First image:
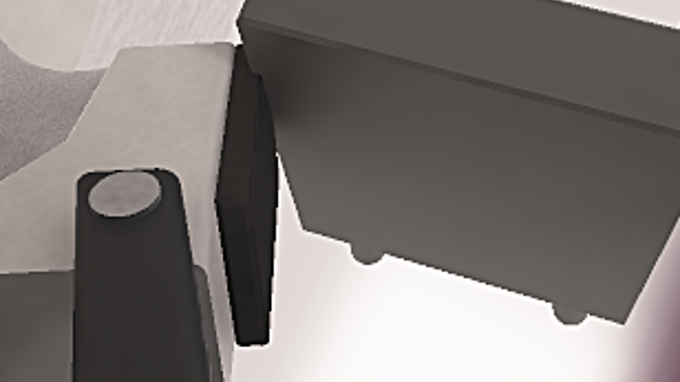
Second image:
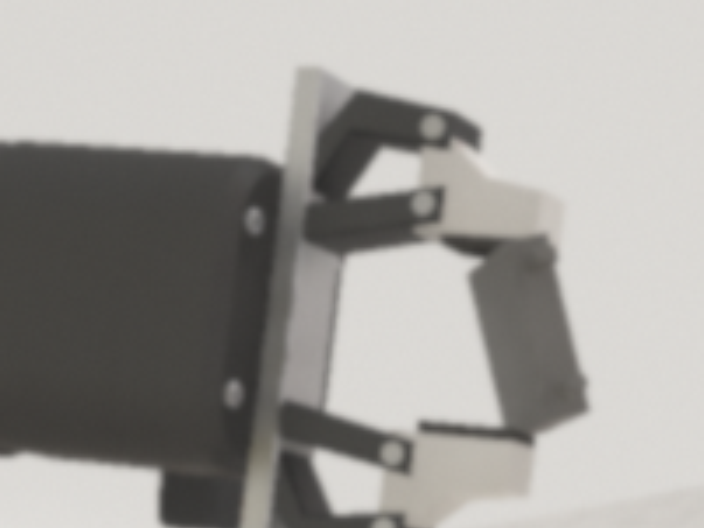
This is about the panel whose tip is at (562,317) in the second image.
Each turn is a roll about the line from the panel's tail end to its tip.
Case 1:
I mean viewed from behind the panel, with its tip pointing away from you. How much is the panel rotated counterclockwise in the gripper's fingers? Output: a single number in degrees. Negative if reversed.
-21
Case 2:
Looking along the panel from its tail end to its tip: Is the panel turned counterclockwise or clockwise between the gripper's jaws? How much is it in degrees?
21° clockwise
